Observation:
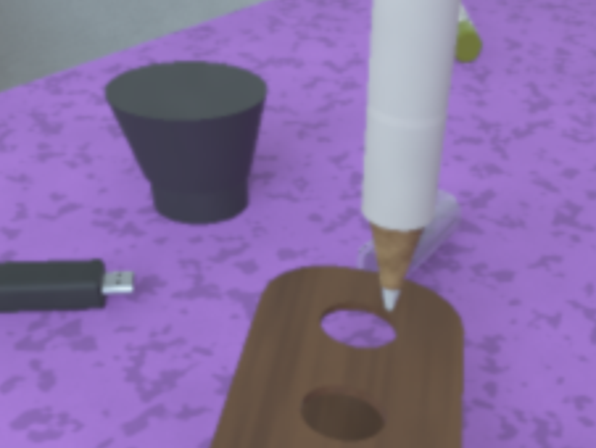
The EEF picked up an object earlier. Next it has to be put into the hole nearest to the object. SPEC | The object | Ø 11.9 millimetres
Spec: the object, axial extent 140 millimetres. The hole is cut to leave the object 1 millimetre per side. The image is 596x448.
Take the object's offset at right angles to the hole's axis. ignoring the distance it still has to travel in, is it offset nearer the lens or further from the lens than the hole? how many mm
further from the lens, 2 mm

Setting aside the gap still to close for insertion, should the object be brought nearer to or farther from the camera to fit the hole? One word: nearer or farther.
nearer

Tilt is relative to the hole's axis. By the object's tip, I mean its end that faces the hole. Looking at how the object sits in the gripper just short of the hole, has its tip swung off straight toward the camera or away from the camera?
Its tip has swung 3° away from the camera.

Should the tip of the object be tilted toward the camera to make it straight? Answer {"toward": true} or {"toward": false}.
{"toward": true}

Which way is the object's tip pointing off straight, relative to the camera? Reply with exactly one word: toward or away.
away

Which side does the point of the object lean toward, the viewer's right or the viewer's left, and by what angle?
The viewer's right, 5°

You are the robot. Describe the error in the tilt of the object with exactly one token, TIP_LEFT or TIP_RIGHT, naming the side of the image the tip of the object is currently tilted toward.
TIP_RIGHT

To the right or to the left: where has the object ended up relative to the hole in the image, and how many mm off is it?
To the right, 5 mm
